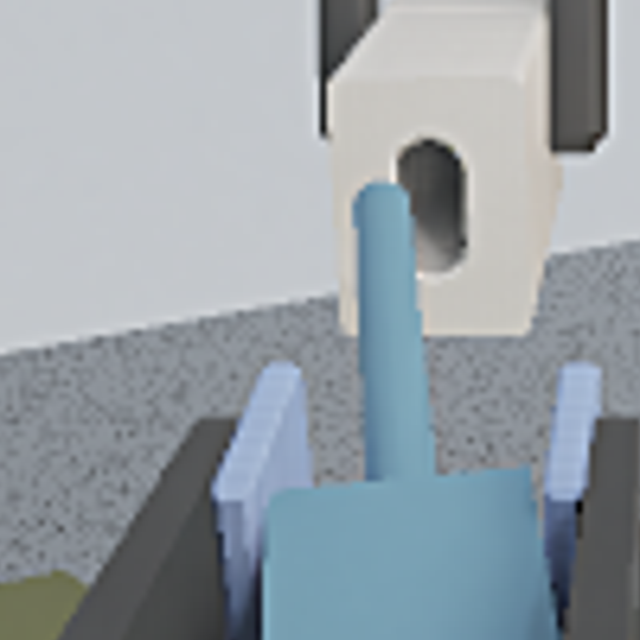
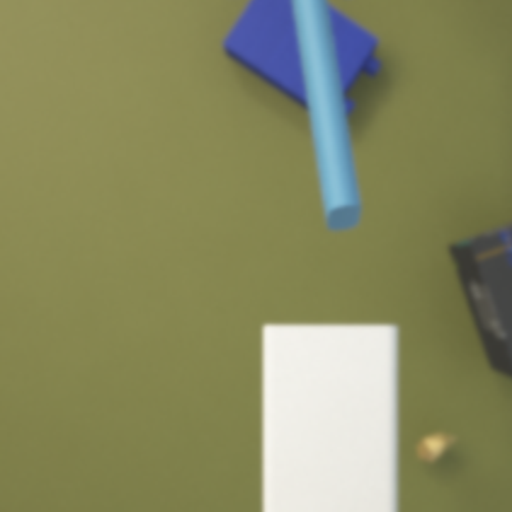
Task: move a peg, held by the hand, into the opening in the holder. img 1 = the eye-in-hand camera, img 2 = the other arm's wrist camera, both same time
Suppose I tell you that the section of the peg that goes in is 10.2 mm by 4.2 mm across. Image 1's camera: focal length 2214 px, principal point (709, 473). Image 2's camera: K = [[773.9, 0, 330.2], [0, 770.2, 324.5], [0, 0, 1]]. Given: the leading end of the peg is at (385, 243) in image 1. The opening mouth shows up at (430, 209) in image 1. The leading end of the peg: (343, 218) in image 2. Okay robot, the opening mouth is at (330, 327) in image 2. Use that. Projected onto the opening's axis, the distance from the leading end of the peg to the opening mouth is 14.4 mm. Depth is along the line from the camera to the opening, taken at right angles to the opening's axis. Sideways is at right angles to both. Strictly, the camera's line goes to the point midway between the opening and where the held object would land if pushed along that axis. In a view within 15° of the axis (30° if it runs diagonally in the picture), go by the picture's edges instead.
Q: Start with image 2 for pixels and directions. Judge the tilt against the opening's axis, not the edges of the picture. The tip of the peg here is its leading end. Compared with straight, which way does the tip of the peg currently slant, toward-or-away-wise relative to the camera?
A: Toward the camera
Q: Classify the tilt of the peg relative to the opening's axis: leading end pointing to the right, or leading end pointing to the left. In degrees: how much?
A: right, 9 deg
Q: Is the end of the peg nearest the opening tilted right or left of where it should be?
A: right
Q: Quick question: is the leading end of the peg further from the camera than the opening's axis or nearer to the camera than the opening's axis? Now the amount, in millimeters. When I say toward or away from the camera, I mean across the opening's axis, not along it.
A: nearer, 1 mm
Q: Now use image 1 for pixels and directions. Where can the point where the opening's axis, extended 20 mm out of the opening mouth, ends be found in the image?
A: (400, 279)
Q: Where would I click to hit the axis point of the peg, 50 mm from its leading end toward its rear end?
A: (411, 603)
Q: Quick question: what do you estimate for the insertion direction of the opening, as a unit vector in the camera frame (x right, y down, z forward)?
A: [-0.01, -0.37, 0.93]
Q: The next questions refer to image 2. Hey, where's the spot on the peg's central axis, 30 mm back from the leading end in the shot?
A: (311, 12)
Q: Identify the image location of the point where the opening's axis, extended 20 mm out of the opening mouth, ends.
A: (330, 178)
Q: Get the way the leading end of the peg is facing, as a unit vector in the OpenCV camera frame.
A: [0.15, 0.97, -0.17]
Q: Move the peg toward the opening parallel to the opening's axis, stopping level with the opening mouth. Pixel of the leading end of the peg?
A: (343, 327)
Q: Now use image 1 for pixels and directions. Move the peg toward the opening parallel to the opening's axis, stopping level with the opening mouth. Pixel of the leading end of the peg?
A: (408, 195)
